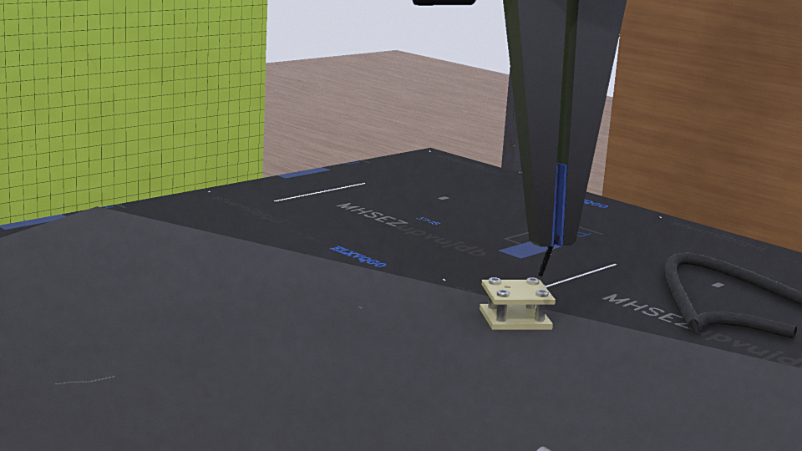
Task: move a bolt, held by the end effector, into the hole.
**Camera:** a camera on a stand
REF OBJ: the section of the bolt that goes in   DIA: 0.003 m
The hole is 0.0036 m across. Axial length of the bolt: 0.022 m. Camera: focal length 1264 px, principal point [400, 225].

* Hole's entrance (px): [507, 287]
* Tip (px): [539, 275]
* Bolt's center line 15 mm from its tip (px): [550, 247]
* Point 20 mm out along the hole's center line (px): [510, 250]
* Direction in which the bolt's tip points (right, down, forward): [-0.33, 0.93, 0.16]
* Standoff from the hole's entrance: 16.8 mm
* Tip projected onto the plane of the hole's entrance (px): [536, 308]
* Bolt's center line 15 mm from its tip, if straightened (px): [542, 246]
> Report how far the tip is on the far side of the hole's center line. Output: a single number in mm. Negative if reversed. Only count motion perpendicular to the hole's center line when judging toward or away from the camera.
-27.1
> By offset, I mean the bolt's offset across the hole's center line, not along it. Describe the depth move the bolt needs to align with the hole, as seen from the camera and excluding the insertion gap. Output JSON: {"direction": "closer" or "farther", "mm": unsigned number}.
{"direction": "farther", "mm": 27.1}
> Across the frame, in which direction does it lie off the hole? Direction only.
right
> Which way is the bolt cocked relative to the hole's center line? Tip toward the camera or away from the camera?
Toward
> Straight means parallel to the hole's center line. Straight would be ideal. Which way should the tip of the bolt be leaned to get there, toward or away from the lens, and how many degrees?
Away from the lens, 9°
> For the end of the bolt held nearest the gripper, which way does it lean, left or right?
right
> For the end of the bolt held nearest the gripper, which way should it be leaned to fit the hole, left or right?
left
